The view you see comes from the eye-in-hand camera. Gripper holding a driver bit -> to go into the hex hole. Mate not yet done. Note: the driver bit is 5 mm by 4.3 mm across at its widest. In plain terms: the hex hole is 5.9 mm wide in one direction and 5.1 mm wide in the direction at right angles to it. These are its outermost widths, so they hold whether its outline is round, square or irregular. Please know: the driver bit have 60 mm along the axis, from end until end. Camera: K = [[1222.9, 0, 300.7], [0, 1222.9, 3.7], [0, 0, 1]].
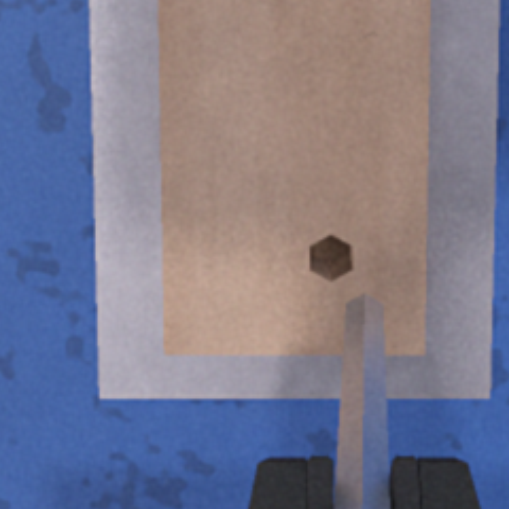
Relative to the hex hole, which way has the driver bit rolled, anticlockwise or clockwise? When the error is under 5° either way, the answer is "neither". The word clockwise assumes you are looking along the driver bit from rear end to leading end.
neither
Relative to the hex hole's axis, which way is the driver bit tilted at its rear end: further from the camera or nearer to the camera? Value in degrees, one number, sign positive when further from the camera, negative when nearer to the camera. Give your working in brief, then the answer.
If it were straight, the driver bit would be seen about 23° from end-on
It's seen about 20° from end-on
Its rear end leans 23 - 20 = 3° nearer to the camera, so its leading end points further from the camera
So: -3
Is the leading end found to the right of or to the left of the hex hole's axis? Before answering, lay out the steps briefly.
Leading end at (364, 313), hex hole at (331, 258)
Gap along the axis ≈ 4.1 mm
Pushed straight in, it lands at (362, 299)
Its miss has a component of 27.4 px to the right
Scale that way ≈ 8.48 px/mm
Offset = 27.4 / 8.48 = 3.2 mm
So: right
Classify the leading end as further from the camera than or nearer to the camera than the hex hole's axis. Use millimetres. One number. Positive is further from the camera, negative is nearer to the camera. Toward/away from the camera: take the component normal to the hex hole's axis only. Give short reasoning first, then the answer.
Leading end at (364, 313), hex hole at (331, 258)
Gap along the axis ≈ 4.1 mm
Pushed straight in, it lands at (362, 299)
Its miss has a component of 44.1 px further from the camera
Scale that way ≈ 8.12 px/mm
Offset = 44.1 / 8.12 = 5.4 mm
So: 5.4
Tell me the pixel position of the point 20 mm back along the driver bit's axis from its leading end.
(363, 385)
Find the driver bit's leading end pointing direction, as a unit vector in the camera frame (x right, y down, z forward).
[0.06, -0.10, 0.99]
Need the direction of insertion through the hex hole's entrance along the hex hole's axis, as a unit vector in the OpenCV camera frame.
[0.00, -0.14, 0.99]
